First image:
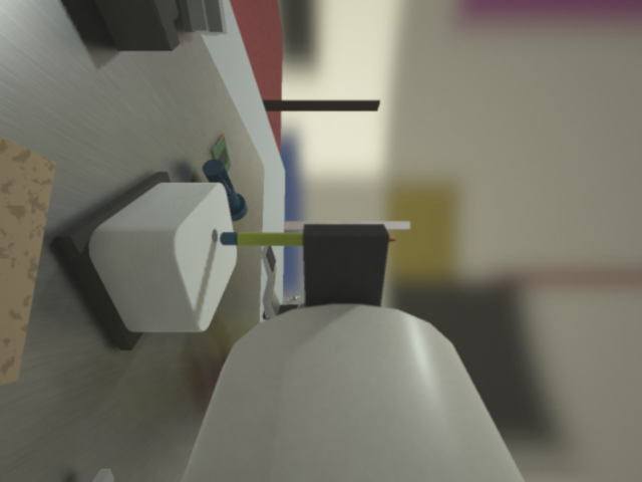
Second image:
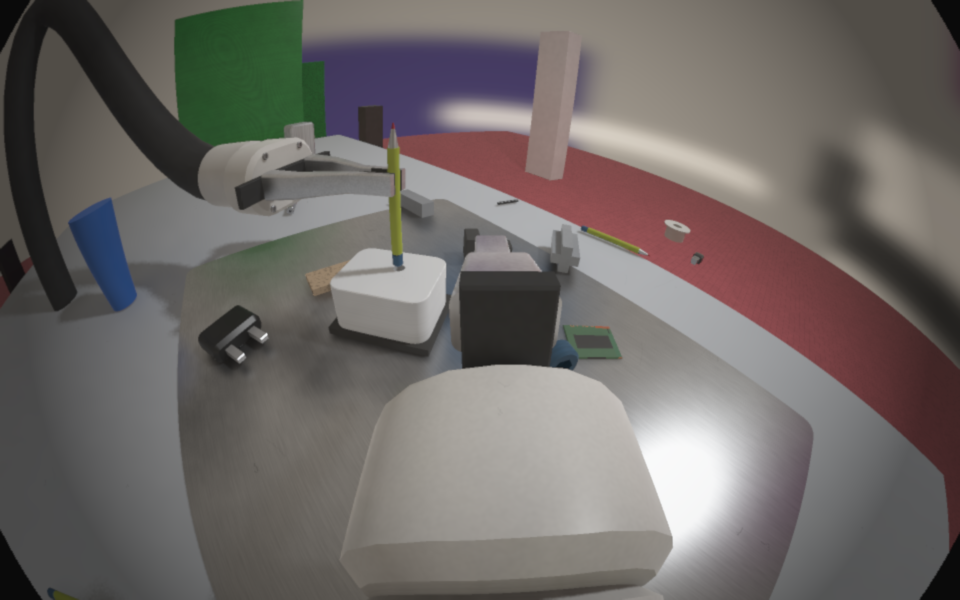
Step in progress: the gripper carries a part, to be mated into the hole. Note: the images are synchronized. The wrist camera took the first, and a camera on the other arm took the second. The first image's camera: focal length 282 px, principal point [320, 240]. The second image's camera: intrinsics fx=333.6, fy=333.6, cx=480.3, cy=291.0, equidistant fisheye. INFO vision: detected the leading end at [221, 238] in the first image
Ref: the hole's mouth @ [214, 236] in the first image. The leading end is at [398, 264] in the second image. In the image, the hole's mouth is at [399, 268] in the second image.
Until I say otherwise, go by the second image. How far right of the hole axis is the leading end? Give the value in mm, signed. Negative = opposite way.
-1

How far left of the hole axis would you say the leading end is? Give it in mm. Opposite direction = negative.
1

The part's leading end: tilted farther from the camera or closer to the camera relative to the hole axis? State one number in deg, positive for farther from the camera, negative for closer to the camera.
1

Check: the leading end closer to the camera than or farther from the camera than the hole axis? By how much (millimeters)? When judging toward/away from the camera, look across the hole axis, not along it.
1 mm closer
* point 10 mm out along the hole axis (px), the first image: [234, 236]
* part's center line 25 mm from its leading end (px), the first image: [269, 239]
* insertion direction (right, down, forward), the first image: [-1.00, 0.00, 0.00]
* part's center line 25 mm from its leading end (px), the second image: [395, 229]
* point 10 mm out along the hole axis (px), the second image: [398, 254]
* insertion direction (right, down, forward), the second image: [-0.07, 0.82, 0.57]
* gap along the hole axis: 3 mm
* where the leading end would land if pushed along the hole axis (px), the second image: [398, 268]
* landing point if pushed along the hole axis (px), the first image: [215, 238]
